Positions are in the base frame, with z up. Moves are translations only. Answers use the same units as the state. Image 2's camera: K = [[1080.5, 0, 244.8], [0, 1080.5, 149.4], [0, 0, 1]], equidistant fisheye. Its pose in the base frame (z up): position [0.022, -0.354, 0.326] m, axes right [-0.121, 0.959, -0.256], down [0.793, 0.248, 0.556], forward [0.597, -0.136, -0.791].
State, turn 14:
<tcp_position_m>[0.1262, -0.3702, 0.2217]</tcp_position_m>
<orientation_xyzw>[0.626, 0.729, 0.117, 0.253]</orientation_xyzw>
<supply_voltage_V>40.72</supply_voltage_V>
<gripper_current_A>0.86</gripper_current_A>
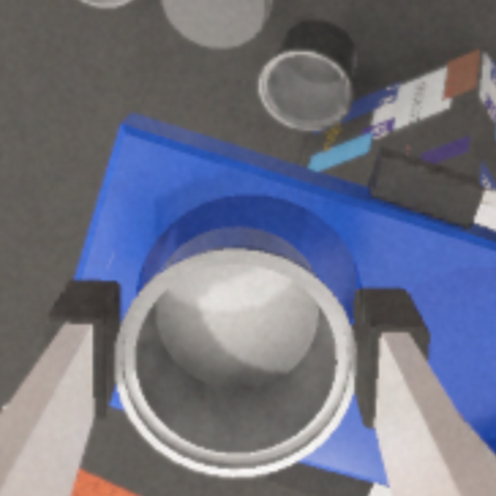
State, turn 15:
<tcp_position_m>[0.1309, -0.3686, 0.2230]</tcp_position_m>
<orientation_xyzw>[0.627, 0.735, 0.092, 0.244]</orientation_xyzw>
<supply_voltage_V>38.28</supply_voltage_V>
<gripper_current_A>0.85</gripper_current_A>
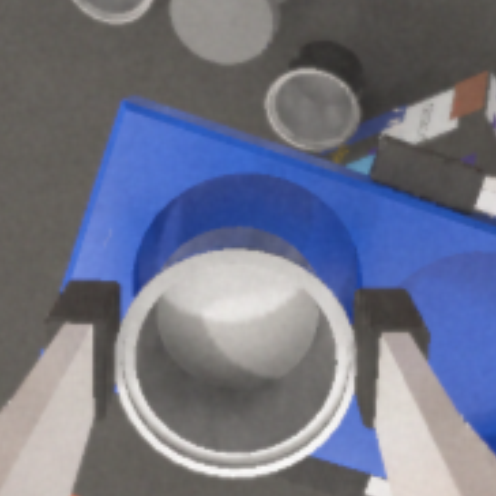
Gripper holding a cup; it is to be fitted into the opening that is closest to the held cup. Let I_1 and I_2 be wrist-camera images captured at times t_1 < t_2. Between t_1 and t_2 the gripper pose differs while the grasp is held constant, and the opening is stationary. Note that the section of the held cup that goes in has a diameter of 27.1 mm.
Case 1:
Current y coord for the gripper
-0.3686
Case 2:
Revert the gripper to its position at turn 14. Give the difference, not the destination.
[-0.0047, -0.0016, -0.0013]
